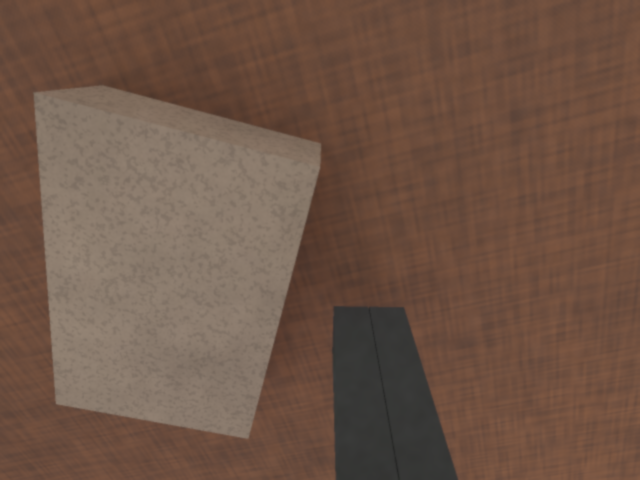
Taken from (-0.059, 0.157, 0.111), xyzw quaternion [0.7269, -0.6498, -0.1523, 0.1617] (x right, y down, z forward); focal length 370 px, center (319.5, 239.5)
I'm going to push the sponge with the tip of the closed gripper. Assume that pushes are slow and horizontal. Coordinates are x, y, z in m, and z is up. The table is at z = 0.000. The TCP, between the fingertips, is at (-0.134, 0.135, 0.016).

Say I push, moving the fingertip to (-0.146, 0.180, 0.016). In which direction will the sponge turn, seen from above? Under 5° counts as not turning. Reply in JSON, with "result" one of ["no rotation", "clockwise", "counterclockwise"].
{"result": "clockwise"}

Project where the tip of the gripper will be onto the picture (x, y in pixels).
(225, 344)
